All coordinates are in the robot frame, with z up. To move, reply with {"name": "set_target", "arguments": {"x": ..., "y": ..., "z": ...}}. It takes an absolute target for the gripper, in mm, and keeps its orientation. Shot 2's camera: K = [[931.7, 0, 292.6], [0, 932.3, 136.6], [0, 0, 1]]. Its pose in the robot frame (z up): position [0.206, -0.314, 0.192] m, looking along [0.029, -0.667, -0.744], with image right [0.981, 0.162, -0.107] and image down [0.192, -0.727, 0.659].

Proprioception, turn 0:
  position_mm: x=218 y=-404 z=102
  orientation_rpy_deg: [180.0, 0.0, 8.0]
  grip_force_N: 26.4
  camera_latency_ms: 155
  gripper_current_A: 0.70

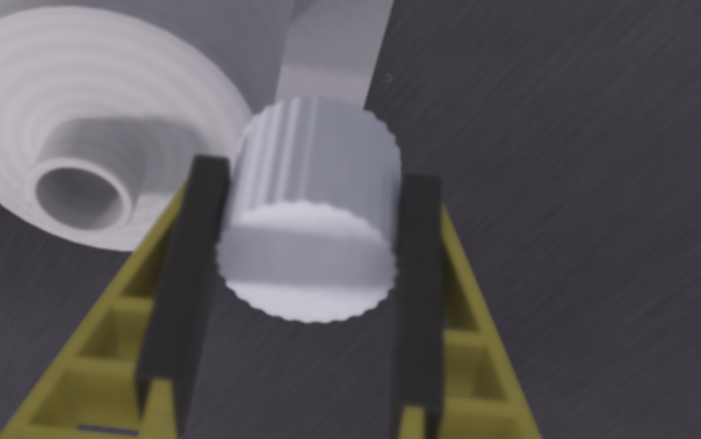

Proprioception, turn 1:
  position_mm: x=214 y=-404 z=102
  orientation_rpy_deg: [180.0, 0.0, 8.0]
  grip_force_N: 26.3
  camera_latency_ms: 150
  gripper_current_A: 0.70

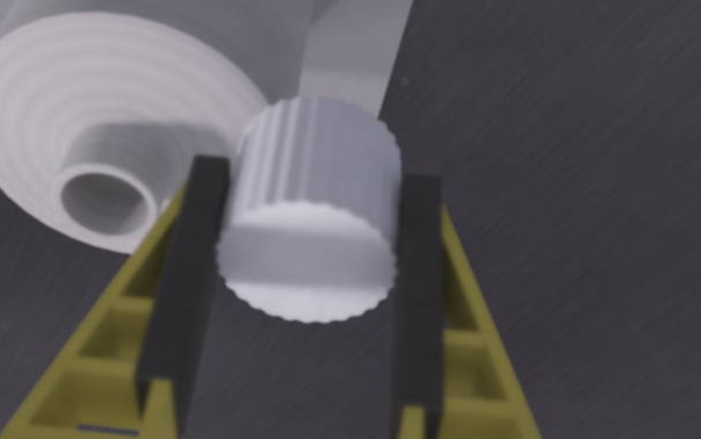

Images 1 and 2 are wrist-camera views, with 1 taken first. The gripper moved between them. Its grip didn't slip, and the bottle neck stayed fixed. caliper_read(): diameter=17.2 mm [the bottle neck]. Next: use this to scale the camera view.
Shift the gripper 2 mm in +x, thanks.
{"name": "set_target", "arguments": {"x": 216, "y": -404, "z": 102}}
